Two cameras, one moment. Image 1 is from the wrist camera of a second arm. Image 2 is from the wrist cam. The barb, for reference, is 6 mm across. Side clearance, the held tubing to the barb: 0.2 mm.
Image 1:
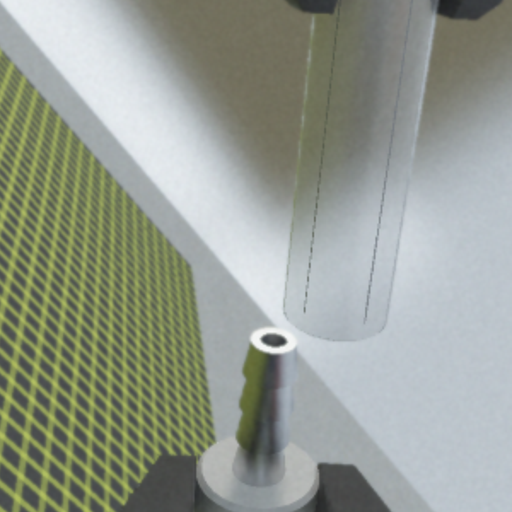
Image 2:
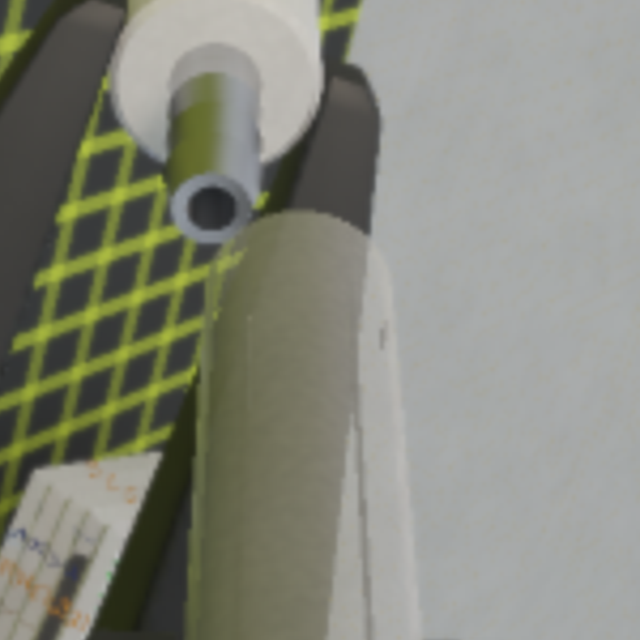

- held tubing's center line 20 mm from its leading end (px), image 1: (359, 129)
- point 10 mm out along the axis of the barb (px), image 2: (209, 295)
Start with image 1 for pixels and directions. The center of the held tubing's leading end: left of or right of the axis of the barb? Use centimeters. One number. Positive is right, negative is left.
0.6
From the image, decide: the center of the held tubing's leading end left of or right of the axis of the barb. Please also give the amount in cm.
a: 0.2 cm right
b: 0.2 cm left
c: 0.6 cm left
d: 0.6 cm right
d
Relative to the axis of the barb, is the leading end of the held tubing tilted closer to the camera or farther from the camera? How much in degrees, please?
0 deg
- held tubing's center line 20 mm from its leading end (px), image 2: (301, 489)
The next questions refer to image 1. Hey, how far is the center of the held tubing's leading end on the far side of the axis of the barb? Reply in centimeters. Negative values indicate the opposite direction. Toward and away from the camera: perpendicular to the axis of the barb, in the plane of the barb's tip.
-0.1
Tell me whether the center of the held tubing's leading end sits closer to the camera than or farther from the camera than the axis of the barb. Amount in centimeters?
0.1 cm closer
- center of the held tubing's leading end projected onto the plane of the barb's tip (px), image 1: (329, 350)
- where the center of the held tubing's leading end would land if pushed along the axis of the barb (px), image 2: (297, 254)
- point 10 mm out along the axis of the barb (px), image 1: (283, 255)
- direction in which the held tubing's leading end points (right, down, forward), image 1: [-0.10, 0.90, 0.43]
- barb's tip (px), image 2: (211, 208)
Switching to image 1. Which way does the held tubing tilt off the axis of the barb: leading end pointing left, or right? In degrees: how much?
1 deg right
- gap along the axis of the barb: 0.4 cm
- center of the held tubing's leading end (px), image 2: (298, 291)
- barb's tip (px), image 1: (273, 340)
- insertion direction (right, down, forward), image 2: [-0.07, -0.41, 0.91]
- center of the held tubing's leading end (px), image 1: (334, 315)
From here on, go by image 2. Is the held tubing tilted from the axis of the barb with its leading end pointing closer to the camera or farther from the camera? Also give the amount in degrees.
1 deg farther
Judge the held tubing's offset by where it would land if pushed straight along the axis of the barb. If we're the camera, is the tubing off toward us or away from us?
away from us
